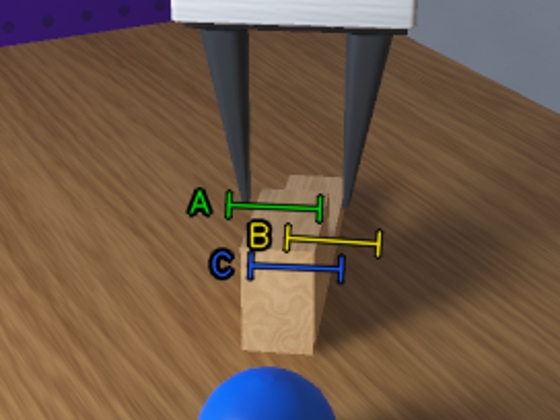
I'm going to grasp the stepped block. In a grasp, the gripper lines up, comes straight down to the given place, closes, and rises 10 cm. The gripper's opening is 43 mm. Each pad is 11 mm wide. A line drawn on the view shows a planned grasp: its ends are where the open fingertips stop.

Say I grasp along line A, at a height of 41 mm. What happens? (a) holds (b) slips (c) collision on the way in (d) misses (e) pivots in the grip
c
